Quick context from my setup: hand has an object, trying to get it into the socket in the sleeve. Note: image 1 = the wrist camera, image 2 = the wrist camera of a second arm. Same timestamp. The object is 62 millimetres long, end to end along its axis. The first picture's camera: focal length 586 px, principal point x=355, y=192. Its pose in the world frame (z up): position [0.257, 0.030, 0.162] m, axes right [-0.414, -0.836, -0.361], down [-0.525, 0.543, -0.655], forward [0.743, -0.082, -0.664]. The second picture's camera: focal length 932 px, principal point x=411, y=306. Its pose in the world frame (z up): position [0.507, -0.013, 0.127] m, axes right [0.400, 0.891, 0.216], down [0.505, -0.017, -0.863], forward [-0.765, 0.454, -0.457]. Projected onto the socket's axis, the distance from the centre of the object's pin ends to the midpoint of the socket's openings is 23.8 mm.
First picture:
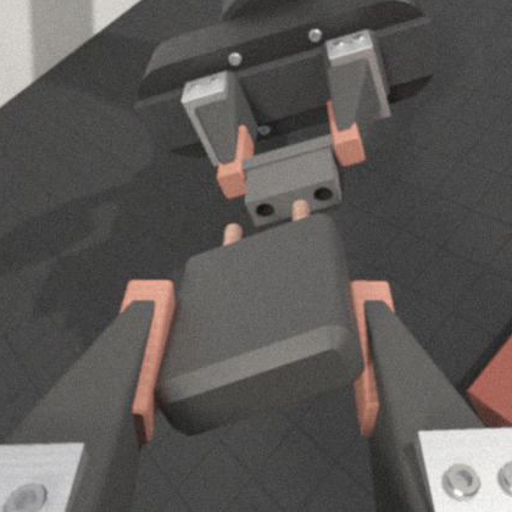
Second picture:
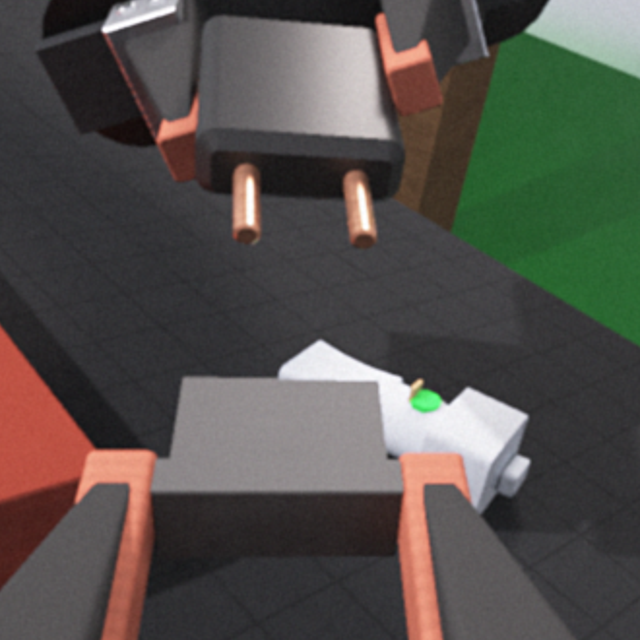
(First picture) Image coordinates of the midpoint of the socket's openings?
x=294, y=203

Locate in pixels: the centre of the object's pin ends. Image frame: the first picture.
x=267, y=218

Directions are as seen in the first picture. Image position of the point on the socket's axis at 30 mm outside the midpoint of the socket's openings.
x=296, y=269

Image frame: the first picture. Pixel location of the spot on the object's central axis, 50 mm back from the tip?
x=261, y=346

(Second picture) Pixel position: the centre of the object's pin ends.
x=306, y=238

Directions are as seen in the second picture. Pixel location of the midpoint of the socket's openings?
x=281, y=403

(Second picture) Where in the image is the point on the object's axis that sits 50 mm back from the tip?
x=294, y=77

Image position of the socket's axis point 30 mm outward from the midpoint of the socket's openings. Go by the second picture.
x=284, y=290

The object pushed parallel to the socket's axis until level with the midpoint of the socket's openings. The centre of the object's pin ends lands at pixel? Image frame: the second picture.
x=306, y=326

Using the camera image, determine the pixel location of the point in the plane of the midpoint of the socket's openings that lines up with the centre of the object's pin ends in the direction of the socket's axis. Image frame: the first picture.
x=268, y=168

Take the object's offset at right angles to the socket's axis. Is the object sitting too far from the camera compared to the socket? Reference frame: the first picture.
No

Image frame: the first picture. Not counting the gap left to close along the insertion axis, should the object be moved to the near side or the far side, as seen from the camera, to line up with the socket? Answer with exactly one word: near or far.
far

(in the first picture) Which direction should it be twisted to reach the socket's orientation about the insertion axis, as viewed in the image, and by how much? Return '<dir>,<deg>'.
clockwise,2.7

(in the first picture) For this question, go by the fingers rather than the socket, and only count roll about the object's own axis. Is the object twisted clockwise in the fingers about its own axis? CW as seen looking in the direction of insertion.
no

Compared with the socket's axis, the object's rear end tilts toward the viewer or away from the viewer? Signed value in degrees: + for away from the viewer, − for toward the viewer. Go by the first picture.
-9.2

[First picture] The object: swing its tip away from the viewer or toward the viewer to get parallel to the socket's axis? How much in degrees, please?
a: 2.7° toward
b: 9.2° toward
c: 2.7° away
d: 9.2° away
b
